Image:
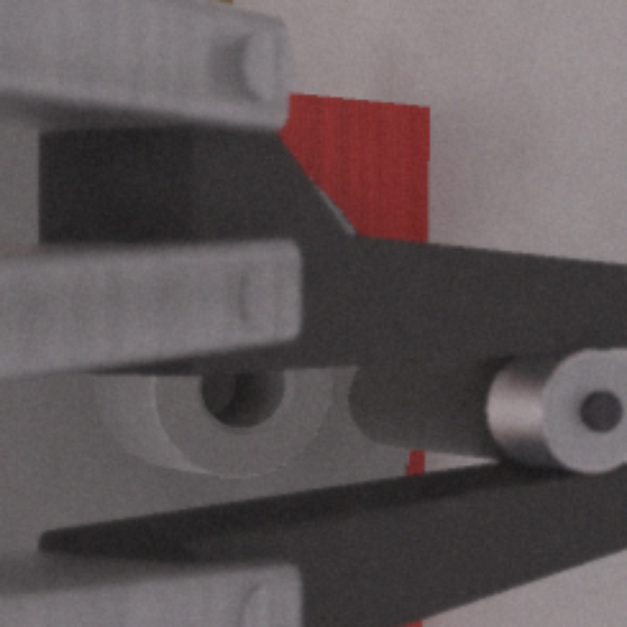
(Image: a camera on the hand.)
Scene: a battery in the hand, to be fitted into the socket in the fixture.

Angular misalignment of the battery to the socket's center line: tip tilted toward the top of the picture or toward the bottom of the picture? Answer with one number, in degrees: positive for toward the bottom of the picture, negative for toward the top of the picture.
0
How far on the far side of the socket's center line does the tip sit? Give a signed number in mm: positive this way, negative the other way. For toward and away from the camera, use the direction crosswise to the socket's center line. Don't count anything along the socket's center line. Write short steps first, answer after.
Tip at (396, 396), socket at (247, 385)
Gap along the axis ≈ 55.7 mm
Pushed straight in, it lands at (172, 376)
Its miss has a component of 75.3 px nearer to the camera
Scale that way ≈ 7.75 px/mm
Offset = 75.3 / 7.75 = 9.7 mm
Answer: -9.7
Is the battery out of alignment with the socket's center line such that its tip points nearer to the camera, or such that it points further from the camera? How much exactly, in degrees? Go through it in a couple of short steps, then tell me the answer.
Tip at (396, 396)
30 mm back along its center line: (524, 405)
If it were straight, that would be at (561, 411)
The difference has a component of 35.5 px nearer to the camera
At about 9.25 px/mm, that's 35.5 / 9.25 = 3.8 mm
Its back end leans asin(3.8 / 30) = 7° that way, so its tip points further from the camera
Answer: 7 degrees further
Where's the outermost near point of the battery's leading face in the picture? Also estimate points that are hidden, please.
(349, 392)
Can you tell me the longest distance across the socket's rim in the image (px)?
87
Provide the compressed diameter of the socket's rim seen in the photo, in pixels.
82
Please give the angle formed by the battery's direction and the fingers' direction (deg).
63
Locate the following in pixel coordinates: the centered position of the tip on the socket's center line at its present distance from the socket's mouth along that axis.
(478, 406)
